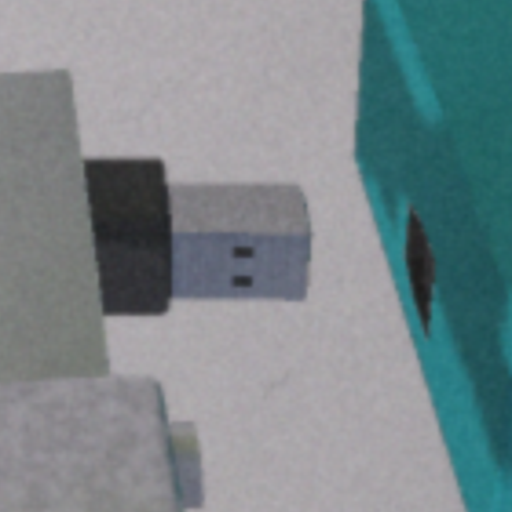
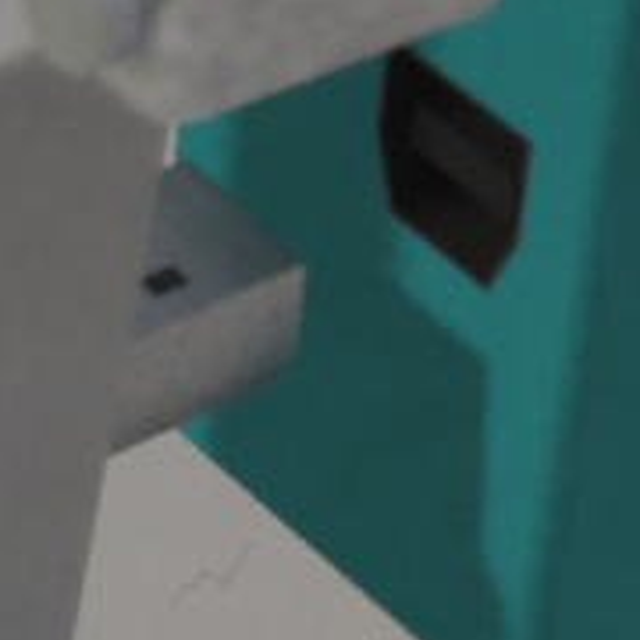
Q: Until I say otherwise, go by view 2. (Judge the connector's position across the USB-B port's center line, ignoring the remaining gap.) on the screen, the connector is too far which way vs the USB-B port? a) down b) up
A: a
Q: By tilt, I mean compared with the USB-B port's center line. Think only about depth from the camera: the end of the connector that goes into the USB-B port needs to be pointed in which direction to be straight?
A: Away from the camera
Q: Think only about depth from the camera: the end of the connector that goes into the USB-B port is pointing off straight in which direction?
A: Toward the camera
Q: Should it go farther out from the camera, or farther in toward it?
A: Farther in toward the camera, 2.9 mm.
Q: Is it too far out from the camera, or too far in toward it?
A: Too far out from the camera, 2.9 mm.
